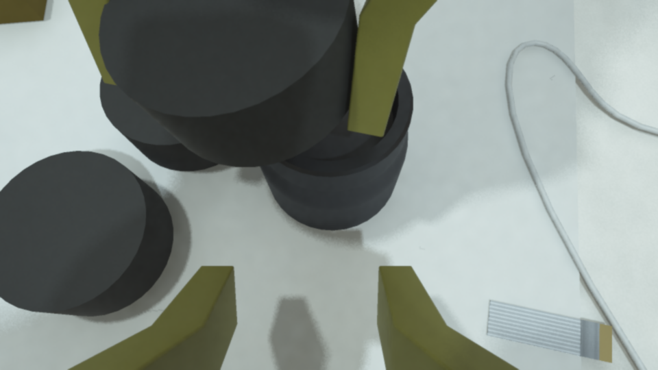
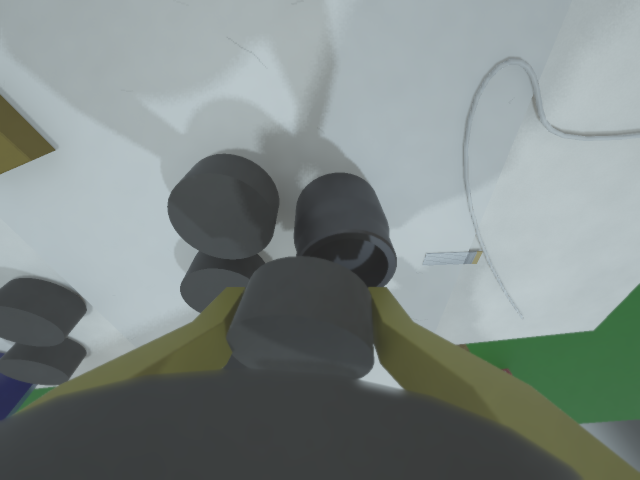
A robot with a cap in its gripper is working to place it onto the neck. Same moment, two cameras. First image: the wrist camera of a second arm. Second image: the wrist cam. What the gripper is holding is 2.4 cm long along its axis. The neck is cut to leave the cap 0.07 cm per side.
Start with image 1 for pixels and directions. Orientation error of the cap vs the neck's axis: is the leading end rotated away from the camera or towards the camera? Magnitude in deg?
Towards, 1.4°
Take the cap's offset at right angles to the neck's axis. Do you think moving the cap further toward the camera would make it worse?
No
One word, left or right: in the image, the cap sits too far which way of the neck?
left
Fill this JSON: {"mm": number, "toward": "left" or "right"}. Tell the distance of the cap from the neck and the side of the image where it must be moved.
{"mm": 17, "toward": "right"}
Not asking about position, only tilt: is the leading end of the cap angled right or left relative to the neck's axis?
Right
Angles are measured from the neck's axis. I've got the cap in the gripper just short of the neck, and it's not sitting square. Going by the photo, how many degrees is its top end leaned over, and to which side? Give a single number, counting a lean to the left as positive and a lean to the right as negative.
8.2°
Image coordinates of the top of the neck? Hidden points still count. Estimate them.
(329, 97)
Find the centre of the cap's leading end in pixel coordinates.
(259, 71)
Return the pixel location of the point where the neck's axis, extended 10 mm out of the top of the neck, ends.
(328, 76)
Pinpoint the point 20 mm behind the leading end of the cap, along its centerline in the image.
(228, 15)
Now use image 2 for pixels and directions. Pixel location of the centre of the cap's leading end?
(309, 299)
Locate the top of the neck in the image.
(346, 271)
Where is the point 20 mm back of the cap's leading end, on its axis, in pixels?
(301, 344)
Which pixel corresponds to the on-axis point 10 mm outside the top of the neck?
(348, 288)
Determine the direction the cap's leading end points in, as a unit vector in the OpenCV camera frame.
[0.11, -0.65, 0.75]
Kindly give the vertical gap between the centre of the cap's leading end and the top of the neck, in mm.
12 mm
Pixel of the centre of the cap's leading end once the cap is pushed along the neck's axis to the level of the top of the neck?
(309, 277)
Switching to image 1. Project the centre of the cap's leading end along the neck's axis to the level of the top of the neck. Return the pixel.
(266, 97)
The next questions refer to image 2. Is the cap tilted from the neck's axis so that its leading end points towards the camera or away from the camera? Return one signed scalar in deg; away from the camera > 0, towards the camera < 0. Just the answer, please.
-1.4
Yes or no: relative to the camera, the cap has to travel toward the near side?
Yes
